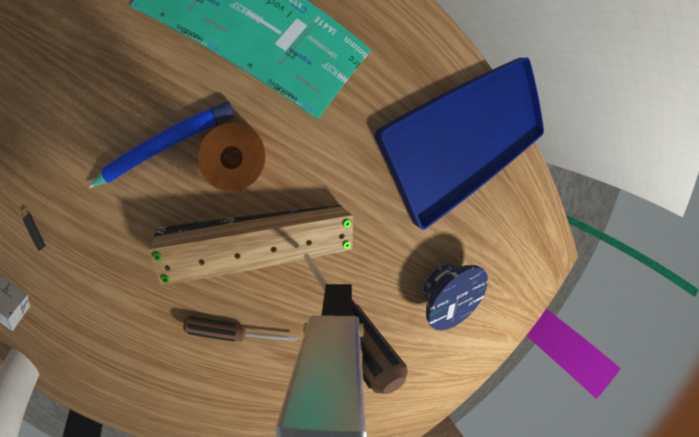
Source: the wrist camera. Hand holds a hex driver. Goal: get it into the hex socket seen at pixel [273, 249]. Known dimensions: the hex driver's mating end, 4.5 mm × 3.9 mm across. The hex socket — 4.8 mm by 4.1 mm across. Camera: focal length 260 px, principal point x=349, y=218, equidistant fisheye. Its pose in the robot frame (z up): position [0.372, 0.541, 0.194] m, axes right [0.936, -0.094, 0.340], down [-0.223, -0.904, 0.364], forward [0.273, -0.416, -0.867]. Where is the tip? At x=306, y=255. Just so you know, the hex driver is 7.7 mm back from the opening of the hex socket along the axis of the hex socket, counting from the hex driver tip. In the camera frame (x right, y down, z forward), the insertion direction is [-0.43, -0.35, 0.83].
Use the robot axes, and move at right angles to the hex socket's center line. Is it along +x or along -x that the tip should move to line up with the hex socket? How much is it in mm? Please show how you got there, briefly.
Move right ≈ -19.1 mm, along [0.98, 0.20, -0.09]
Move farther from the camera ≈ -12.5 mm, along [0.20, -0.98, -0.03]
x: -19.1 × 0.98 + -12.5 × 0.2 = -21.2 mm
Answer: -x, 21.2 mm
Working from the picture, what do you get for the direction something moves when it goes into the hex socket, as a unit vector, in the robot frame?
[-0.09, 0.01, -1.00]
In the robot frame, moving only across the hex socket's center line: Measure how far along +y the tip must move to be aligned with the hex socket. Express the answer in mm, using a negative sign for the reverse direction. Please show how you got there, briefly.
Move right ≈ -19.1 mm, along [0.98, 0.20, -0.09]
Move farther from the camera ≈ -12.5 mm, along [0.20, -0.98, -0.03]
y: -19.1 × 0.2 + -12.5 × -0.98 = 8.4 mm
Answer: 8.4
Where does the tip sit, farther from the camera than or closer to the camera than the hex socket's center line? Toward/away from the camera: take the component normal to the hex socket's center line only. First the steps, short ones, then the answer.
Tip at x=306, y=255, hex socket at x=273, y=249
Gap along the axis ≈ 7.7 mm
Pushed straight in, it lands at x=303, y=251
Its miss has a component of 14.8 px farther from the camera
Scale that way ≈ 1.18 px/mm
Offset = 14.8 / 1.18 = 12.5 mm
Answer: Farther
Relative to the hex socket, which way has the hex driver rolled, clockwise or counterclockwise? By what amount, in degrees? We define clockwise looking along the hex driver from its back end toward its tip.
Can't tell exactly from this view: probably between 15° clockwise and 28° counterclockwise. I'd look again from closer, or from another side.
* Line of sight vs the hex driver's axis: 34°
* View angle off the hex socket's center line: 29°
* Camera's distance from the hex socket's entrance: 18.8 cm
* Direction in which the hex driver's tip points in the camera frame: [-0.43, -0.35, 0.83]
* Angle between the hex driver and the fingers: 25°
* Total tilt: 0°
